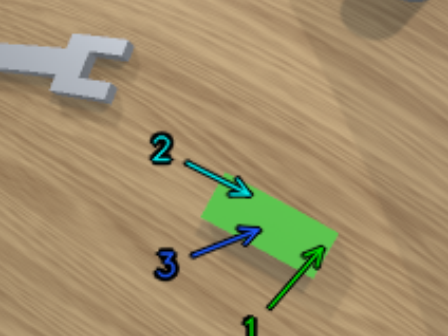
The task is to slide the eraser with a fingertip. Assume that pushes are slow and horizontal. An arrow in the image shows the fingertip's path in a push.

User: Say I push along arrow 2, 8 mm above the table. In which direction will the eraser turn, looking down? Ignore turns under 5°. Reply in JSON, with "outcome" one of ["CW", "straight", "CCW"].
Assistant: {"outcome": "CW"}
